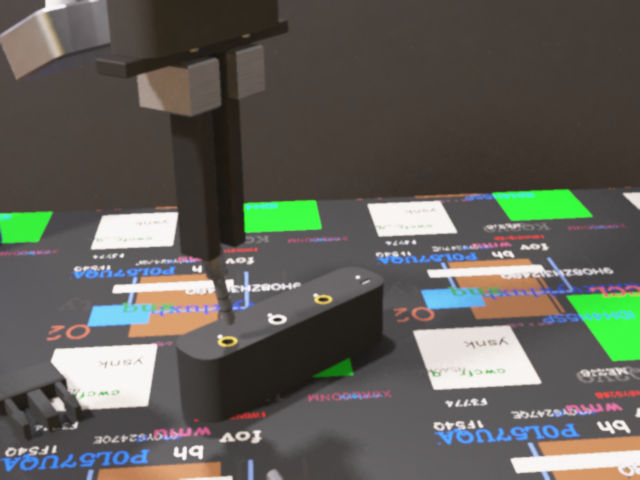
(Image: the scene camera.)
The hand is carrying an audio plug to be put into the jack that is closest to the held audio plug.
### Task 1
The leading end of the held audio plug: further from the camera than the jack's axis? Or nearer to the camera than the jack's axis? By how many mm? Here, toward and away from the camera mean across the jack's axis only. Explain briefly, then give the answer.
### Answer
Tip at [230, 322], jack at [227, 341]
Gap along the axis ≈ 10.1 mm
Pushed straight in, it lands at [231, 340]
Its miss has a component of 0.8 px further from the camera
Scale that way ≈ 0.99 px/mm
Offset = 0.8 / 0.99 = 0.8 mm
=> 0.8 mm further

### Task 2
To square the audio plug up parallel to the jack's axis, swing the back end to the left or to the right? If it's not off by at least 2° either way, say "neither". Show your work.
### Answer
Tip at [230, 322]
30 mm back along its center line: [217, 273]
If it were straight, that would be at [226, 267]
The difference has a component of 10.0 px to the left
At about 2.1 px/mm, that's 10.0 / 2.1 = 4.8 mm
Its back end leans asin(4.8 / 30) = 9° that way, so its tip points to the right
=> right

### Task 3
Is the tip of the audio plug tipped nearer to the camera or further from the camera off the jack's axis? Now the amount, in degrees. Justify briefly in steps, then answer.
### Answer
If it were straight, the audio plug would be seen about 62° from end-on
It's seen about 54° from end-on
Its back end leans 62 - 54 = 8° nearer to the camera, so its tip points further from the camera
=> 8° further

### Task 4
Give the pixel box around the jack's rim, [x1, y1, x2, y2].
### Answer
[221, 338, 234, 344]

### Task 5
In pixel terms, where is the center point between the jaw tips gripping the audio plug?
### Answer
[214, 247]

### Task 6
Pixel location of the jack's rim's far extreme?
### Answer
[227, 338]

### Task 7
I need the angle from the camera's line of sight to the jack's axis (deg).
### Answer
61

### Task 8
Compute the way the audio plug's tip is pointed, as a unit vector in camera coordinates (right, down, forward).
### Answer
[0.15, 0.83, 0.54]
